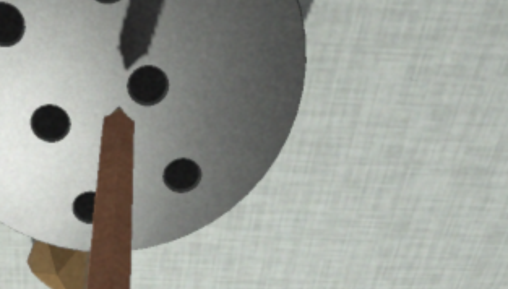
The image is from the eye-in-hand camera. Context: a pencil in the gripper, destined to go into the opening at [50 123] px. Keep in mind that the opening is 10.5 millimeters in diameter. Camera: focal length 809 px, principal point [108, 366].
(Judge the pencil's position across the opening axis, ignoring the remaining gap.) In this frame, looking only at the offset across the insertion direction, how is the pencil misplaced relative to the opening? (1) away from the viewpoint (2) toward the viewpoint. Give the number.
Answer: 2
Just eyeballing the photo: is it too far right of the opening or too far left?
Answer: It's too far right.
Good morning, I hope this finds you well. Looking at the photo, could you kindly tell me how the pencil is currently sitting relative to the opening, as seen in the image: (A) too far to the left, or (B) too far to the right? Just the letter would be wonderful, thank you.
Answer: B
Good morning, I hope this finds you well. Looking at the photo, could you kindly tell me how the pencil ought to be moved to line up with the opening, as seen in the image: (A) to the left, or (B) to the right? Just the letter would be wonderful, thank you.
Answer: A
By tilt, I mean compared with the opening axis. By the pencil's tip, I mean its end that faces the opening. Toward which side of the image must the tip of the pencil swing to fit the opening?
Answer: Left
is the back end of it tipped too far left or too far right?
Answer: left
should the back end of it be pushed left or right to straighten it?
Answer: right
